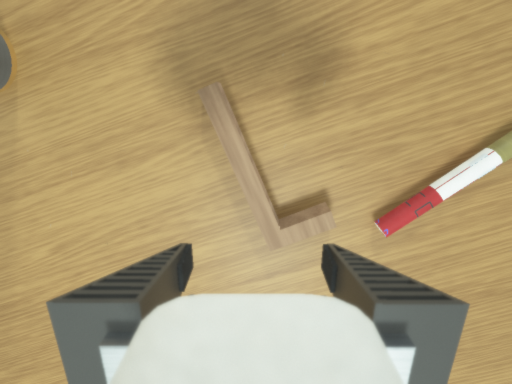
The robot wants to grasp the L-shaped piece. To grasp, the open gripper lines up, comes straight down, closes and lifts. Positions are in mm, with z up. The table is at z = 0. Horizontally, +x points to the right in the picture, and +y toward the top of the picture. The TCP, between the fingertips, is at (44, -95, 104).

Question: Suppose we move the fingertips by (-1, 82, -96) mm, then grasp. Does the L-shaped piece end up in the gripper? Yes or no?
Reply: No

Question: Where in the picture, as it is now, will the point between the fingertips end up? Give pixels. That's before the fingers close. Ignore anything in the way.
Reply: (255, 84)

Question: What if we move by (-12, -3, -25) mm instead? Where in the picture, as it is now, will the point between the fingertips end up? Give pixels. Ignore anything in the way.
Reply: (236, 238)

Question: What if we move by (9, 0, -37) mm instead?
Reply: (272, 223)
